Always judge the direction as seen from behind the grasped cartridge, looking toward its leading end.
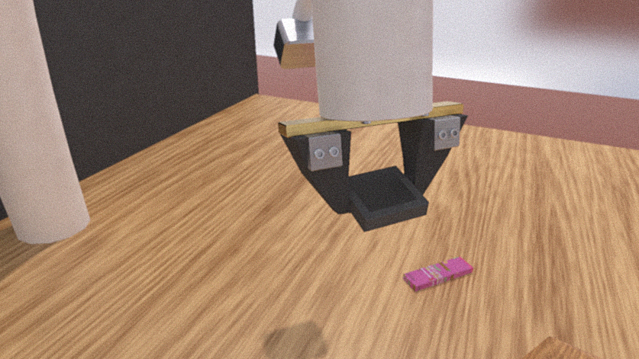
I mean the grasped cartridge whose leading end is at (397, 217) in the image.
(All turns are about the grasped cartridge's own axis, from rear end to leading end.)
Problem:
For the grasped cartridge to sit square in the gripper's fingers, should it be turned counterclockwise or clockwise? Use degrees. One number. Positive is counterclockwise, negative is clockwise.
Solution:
3
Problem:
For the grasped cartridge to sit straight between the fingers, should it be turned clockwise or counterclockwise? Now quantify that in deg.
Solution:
3° counterclockwise
